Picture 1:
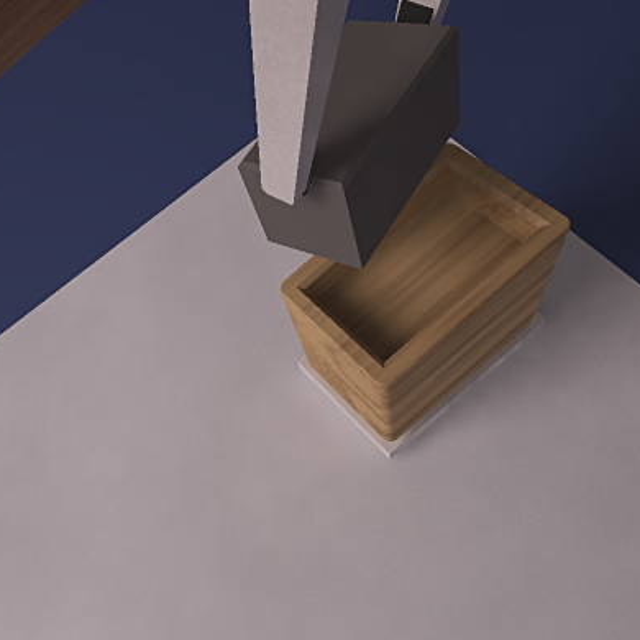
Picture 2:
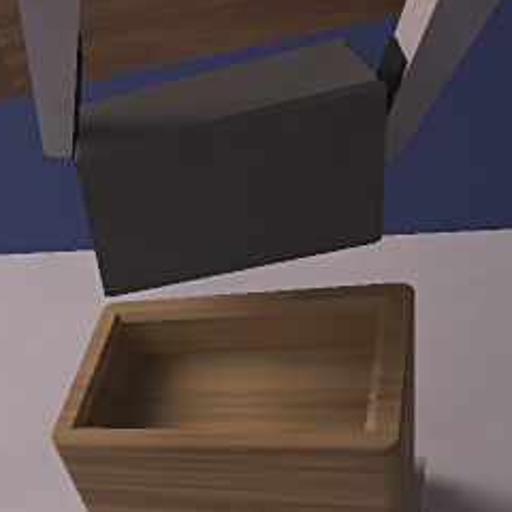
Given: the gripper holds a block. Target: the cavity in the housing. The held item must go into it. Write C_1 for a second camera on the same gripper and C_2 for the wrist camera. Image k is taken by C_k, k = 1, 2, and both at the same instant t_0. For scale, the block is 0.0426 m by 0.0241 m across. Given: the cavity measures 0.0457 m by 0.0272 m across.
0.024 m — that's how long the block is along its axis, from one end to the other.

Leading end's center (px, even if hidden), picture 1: x=363, y=185
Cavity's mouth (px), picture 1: x=417, y=256
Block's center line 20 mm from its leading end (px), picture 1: x=348, y=110
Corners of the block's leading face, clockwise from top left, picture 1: x=364, y=114, x=454, y=128, x=361, y=267, x=274, y=241
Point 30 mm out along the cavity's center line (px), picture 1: x=418, y=170
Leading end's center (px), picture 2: x=229, y=240
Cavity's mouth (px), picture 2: x=226, y=363
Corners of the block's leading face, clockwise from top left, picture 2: x=109, y=238, x=340, y=187, x=374, y=243, x=111, y=297
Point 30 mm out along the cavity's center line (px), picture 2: x=190, y=209
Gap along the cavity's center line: 12.9 mm
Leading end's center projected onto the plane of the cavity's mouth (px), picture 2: x=241, y=300
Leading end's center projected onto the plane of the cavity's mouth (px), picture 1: x=367, y=219
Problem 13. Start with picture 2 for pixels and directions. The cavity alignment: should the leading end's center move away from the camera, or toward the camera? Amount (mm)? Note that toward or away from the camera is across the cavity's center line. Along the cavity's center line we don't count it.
Toward, 15.4 mm
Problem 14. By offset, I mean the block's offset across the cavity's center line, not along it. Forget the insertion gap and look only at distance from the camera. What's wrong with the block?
Too far from the camera.
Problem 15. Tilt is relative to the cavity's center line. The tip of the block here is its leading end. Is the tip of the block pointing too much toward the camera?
Yes
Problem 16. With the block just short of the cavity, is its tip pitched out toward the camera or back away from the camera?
Out toward the camera
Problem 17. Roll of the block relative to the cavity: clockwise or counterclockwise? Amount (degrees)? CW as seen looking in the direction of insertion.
Counterclockwise, 19 deg
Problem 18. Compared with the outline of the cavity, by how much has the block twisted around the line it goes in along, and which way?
Anticlockwise, 19°.
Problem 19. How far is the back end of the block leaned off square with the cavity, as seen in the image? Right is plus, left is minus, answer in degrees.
5°
